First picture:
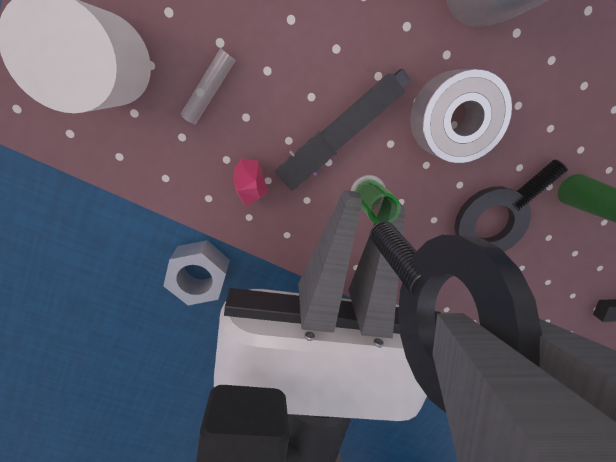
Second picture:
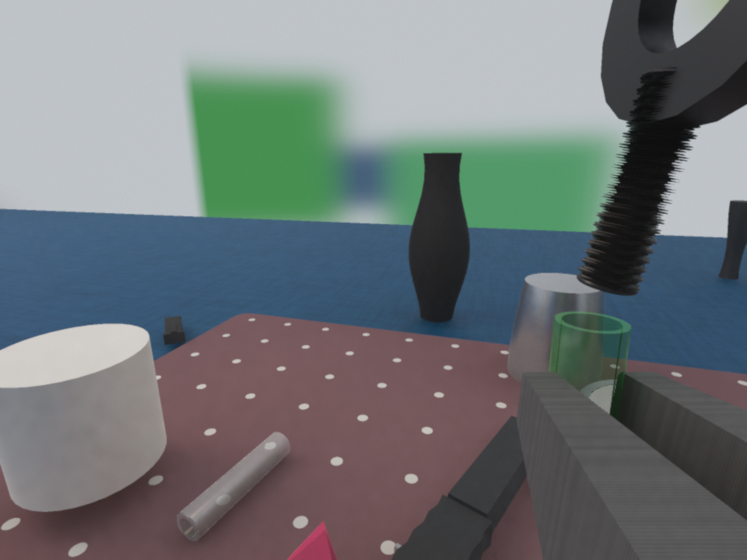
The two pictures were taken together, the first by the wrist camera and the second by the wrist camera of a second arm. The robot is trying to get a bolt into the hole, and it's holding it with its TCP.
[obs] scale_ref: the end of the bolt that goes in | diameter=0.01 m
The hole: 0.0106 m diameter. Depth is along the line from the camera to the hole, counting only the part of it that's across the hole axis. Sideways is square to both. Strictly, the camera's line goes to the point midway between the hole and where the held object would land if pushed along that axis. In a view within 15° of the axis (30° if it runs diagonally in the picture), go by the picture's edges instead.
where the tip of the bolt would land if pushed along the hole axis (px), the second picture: (599, 333)
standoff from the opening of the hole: 8.7 mm
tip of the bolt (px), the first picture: (381, 231)
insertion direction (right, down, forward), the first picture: [-0.08, -0.36, 0.93]
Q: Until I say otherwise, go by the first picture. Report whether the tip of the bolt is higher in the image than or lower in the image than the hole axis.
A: lower
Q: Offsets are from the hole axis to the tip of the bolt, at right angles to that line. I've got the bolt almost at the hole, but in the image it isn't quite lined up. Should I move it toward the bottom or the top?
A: top
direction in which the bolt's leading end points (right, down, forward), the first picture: [-0.20, -0.47, 0.86]
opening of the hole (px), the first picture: (384, 209)
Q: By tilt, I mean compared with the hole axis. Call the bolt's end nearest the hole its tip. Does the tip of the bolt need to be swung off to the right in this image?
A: Yes.
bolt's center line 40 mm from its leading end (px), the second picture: (698, 22)
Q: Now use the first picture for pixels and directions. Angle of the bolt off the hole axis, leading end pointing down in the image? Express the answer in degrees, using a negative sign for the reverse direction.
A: -8
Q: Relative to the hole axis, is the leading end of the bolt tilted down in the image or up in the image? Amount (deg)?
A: up, 8°
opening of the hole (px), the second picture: (591, 321)
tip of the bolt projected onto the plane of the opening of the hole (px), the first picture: (375, 224)
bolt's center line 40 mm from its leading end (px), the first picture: (437, 300)
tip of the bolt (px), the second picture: (605, 285)
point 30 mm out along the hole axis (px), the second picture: (611, 159)
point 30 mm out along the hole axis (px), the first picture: (411, 238)
